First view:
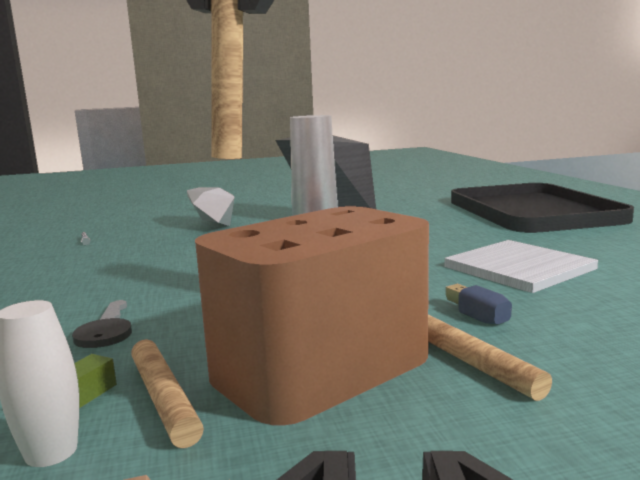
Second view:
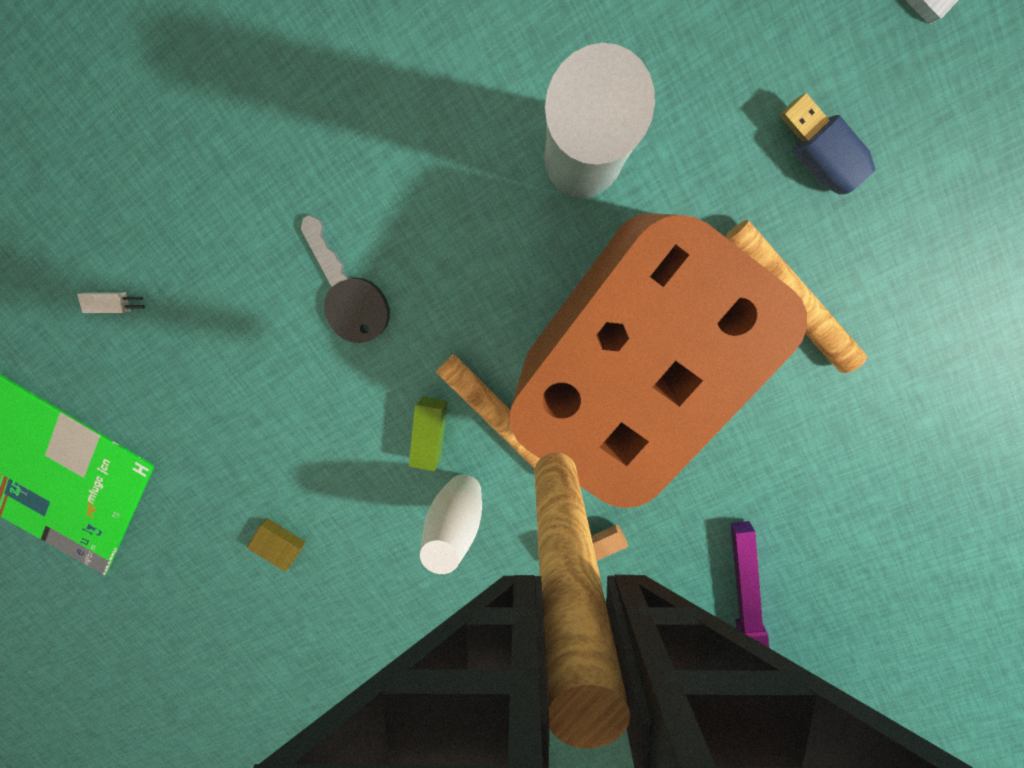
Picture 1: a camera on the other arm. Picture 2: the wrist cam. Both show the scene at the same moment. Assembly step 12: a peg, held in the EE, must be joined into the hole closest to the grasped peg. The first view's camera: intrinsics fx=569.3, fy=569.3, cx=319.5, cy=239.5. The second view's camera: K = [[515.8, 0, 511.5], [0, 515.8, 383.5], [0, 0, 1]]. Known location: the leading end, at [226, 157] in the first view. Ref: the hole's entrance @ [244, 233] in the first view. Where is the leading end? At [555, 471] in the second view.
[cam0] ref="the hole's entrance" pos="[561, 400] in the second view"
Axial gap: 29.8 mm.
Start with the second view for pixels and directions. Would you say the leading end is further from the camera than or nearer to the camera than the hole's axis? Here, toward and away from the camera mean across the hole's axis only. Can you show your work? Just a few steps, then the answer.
The second view: leading end at [555, 471], hole at [561, 400]
The first view: leading end at [226, 157], hole at [244, 233]
Let g be the gap along the axis, d the offset away from the second view's camera, and s the offset to the right in the second view
s ≈ -0.9 mm
In the second view it looks 17.8 mm out along the axis: 0.35 g + 0.94 d + 0.01 s = 17.8
In the first view it looks 27.4 mm out along the axis: 0.97 g - 0.21 d - 0.1 s = 27.4
Solving: g = 29.9 mm, d = 7.8 mm
=> Further
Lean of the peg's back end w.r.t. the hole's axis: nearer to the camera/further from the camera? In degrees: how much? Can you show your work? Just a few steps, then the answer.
If it were straight, the peg would be seen about 28° from end-on
It's seen about 27° from end-on
Its back end leans 28 - 27 = 1° nearer to the camera, so its leading end points further from the camera
=> Nearer, 1°
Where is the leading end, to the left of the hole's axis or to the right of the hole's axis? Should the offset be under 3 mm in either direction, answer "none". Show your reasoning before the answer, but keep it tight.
Leading end at [555, 471], hole at [561, 400]
Gap along the axis ≈ 29.8 mm
Pushed straight in, it lands at [557, 424]
Its miss has a component of 3.1 px to the left
Scale that way ≈ 3.31 px/mm
Offset = 3.1 / 3.31 = 0.9 mm
=> none
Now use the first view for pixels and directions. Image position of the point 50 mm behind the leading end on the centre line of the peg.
[227, 5]
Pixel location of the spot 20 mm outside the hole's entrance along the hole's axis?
[240, 181]
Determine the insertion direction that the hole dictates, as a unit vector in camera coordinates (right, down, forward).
[0.04, 0.97, 0.26]
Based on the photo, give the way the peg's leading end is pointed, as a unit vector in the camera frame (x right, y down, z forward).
[-0.05, 0.97, 0.25]
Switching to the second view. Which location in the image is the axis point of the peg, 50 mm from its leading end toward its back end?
[574, 615]
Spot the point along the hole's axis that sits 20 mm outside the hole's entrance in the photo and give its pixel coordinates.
[560, 427]
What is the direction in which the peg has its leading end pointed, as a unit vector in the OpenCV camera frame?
[0.02, -0.30, 0.96]
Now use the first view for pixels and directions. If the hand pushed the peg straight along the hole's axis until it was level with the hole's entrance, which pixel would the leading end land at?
[233, 238]
